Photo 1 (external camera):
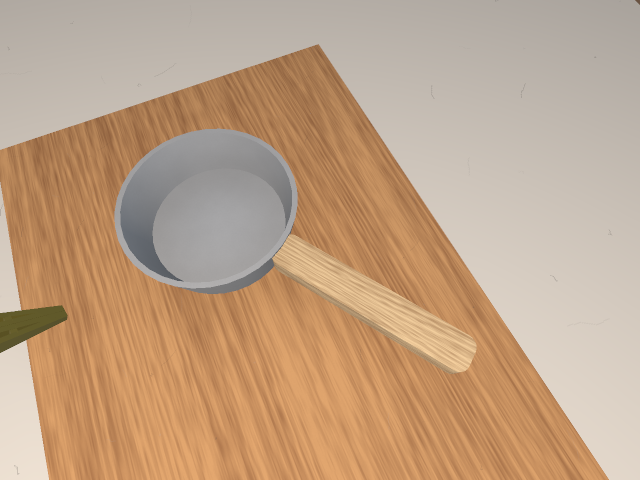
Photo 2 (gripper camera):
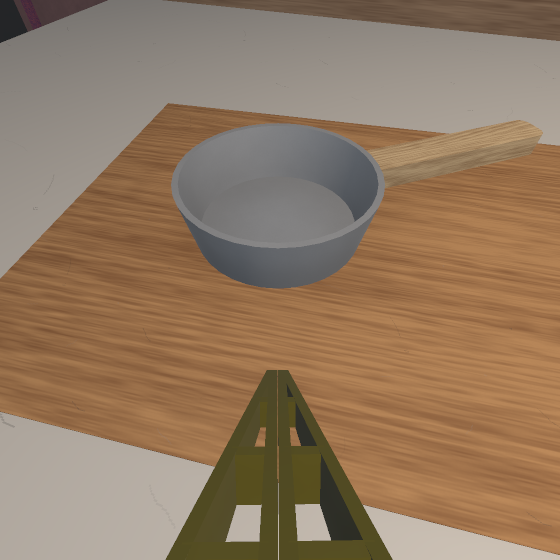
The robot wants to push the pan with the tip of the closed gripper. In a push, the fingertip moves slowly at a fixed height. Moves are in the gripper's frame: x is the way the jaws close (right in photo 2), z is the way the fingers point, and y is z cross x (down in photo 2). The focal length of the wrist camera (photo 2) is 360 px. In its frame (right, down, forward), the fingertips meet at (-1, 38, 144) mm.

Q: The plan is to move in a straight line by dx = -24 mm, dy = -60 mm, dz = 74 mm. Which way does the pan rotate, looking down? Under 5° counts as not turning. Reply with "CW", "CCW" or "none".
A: CW

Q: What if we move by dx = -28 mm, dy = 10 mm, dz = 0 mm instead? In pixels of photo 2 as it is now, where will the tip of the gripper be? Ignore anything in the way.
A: (209, 397)

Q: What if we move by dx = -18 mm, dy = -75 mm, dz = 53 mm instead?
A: (241, 190)
